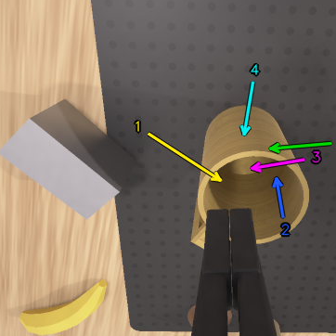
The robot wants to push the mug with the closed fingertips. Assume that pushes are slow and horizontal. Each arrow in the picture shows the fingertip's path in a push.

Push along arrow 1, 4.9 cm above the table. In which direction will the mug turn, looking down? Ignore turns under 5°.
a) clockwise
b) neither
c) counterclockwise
c

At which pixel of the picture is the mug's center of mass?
[242, 167]

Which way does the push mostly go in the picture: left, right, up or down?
right

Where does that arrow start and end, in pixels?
From [149, 134] to [220, 180]
